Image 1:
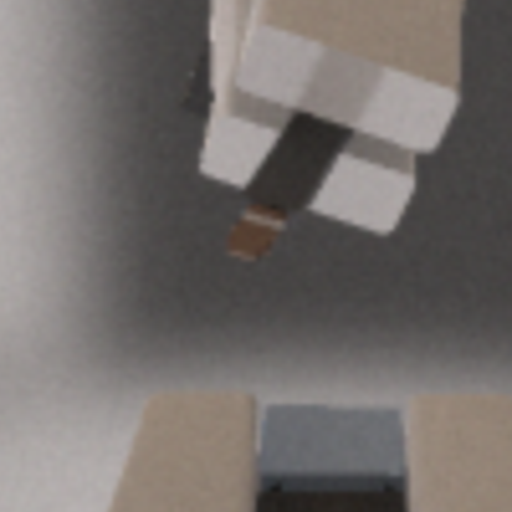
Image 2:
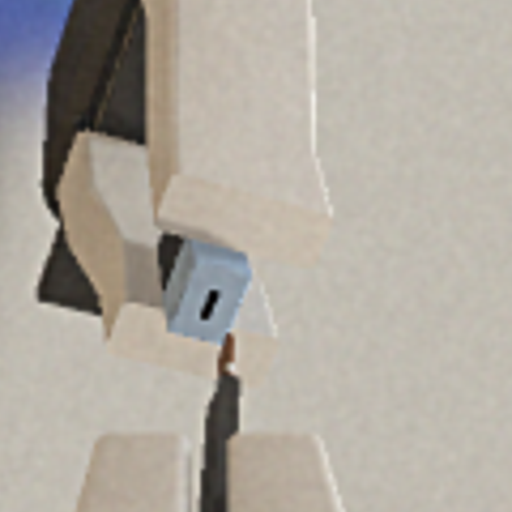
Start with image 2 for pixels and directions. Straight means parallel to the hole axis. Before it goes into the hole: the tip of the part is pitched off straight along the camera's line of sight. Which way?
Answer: Toward the lens
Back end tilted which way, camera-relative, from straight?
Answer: Away from the camera.
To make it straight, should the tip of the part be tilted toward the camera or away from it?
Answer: The tip should be tilted 14° away from the camera.
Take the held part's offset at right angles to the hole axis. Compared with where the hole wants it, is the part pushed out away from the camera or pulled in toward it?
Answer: Pulled in
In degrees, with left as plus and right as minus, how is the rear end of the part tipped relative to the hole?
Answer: +12°
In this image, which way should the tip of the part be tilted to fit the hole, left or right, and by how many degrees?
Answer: Left, 12 degrees
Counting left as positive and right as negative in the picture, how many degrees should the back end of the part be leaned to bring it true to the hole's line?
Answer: -12°
